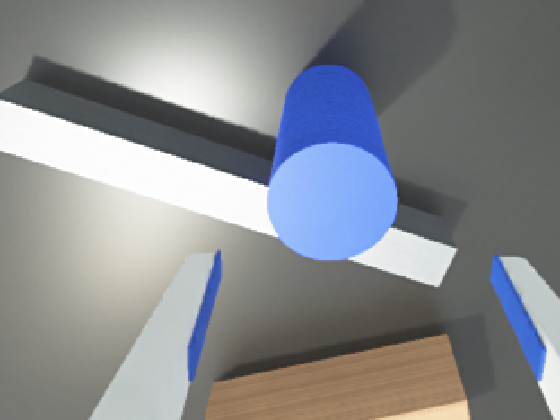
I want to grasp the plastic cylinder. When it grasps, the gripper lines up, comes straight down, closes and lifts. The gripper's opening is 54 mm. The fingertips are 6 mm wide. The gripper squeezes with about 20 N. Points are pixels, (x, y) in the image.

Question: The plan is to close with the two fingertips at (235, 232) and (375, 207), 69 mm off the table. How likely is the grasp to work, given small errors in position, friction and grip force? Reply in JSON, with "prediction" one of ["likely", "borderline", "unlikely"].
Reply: {"prediction": "unlikely"}
